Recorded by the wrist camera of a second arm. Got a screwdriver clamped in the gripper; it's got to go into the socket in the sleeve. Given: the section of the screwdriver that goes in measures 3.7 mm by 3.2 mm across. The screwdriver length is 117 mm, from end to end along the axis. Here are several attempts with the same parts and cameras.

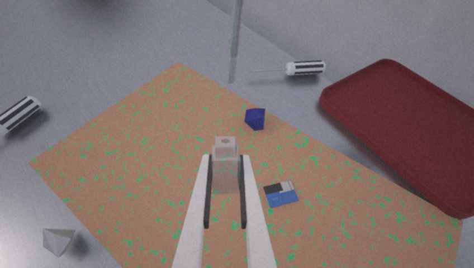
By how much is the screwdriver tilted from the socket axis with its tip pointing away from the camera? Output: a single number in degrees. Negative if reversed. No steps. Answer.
6
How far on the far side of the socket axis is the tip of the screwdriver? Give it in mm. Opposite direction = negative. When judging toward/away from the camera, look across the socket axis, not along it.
0.1
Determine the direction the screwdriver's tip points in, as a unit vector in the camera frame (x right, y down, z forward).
[-0.11, 0.83, 0.54]

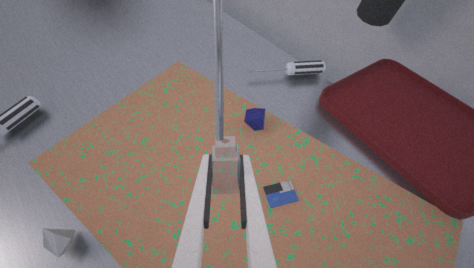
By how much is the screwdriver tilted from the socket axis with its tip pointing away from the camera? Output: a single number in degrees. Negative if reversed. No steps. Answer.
-9
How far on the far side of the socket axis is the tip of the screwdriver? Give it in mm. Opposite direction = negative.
-4.6
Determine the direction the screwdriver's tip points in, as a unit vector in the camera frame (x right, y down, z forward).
[0.00, 0.95, 0.31]
